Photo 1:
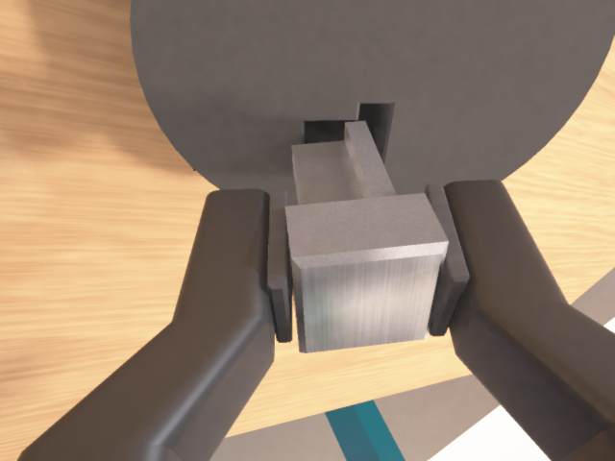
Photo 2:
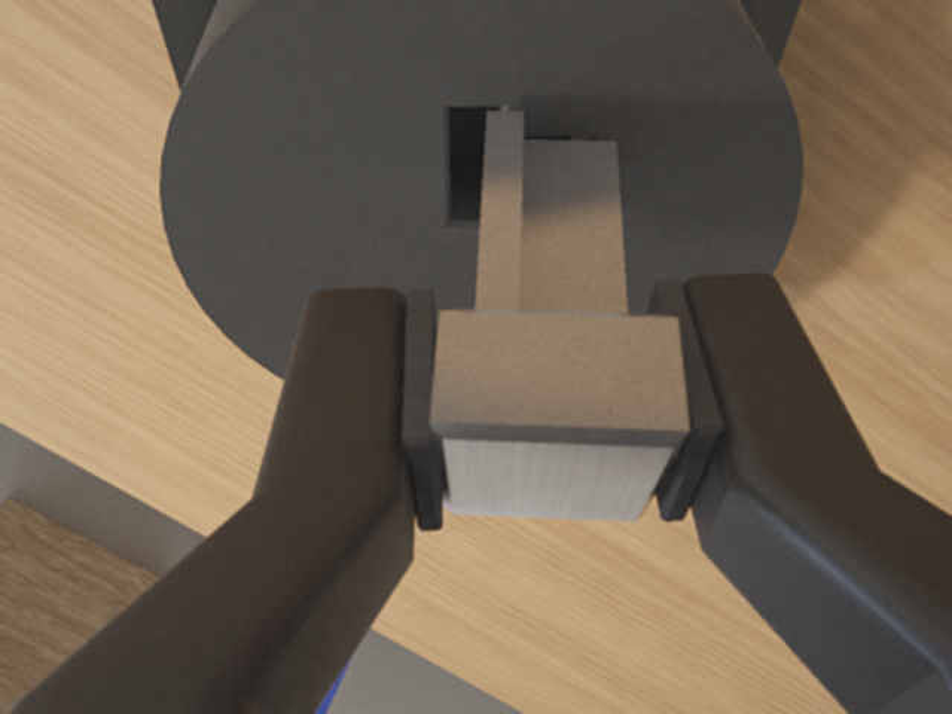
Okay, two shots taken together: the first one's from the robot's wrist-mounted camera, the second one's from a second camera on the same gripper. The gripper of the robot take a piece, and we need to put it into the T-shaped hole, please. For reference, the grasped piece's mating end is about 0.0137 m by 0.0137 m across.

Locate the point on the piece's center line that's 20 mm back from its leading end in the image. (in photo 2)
(550, 313)
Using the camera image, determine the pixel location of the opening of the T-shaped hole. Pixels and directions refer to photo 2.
(518, 170)
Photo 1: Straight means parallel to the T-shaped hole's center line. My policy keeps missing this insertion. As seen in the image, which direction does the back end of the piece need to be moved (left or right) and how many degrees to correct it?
Left, 6 degrees
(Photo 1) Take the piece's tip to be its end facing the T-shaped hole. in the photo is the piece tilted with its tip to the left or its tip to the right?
left
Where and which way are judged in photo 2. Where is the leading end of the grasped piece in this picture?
(549, 161)
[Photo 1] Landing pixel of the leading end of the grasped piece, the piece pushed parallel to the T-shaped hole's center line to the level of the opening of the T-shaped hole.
(327, 149)
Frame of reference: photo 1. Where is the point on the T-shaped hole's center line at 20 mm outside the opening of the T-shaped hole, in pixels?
(354, 219)
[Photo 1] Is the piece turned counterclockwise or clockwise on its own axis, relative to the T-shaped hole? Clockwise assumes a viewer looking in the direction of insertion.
counterclockwise
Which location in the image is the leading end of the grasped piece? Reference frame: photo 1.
(328, 156)
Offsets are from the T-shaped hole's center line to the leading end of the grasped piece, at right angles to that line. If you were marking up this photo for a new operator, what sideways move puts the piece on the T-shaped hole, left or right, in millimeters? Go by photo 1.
Right, 3 mm
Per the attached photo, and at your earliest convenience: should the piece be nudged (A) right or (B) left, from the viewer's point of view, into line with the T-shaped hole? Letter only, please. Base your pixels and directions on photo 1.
A
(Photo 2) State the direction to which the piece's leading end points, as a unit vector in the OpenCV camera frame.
[0.05, -0.86, 0.51]
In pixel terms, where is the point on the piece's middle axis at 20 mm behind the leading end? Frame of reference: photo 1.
(346, 223)
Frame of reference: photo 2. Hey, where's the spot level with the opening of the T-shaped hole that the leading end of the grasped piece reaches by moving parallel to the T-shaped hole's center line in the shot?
(548, 151)
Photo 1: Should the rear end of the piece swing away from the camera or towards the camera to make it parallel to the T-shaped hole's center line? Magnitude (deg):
9 deg away
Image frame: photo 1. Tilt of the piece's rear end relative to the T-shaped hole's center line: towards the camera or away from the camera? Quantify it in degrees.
9 deg towards
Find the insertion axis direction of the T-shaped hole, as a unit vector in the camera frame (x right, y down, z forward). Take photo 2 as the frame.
[-0.04, -0.77, 0.64]
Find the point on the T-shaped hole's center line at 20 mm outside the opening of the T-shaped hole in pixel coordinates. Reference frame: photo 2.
(532, 296)
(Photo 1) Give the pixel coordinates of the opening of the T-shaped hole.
(345, 139)
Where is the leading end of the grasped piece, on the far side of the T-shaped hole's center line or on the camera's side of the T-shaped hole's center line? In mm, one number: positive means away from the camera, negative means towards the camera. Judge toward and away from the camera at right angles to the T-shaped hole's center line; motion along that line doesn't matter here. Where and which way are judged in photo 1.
+2
